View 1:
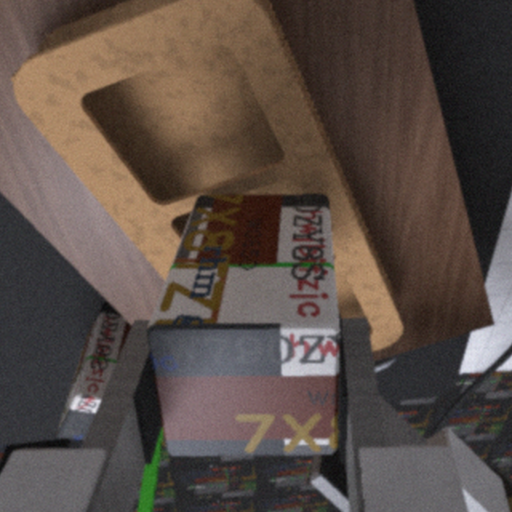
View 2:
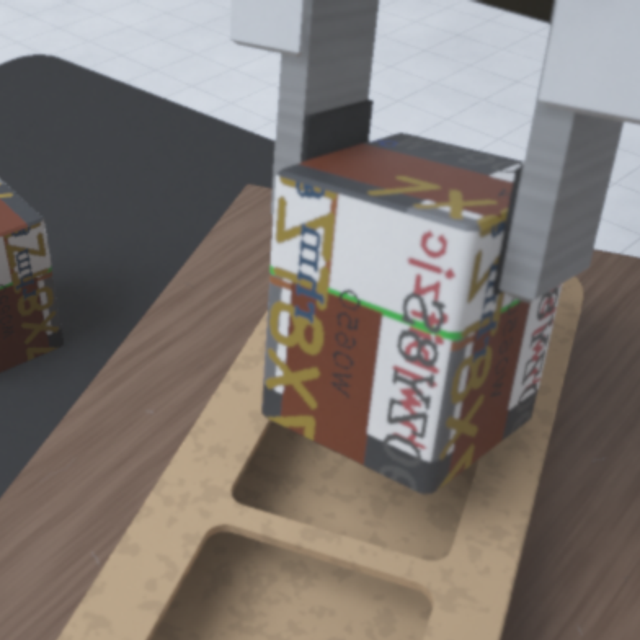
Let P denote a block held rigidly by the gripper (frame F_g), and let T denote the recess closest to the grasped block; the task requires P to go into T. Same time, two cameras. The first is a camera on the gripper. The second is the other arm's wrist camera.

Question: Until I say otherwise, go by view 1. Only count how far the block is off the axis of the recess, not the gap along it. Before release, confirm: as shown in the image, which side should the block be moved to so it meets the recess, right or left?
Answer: Left

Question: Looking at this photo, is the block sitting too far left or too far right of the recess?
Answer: It's sitting too far right.

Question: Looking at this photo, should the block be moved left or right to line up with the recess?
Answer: It should be moved left.

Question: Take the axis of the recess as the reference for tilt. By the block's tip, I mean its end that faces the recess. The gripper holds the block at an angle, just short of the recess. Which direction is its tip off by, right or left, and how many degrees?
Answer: Right, 6 degrees

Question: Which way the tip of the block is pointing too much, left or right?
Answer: It points too much to the right.

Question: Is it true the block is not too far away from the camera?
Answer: Yes

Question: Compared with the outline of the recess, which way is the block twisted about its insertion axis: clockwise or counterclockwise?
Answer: It's twisted clockwise.

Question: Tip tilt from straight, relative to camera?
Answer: 11° away from the camera.

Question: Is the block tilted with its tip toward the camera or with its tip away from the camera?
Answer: It's tilted 11° with its tip away from the camera.
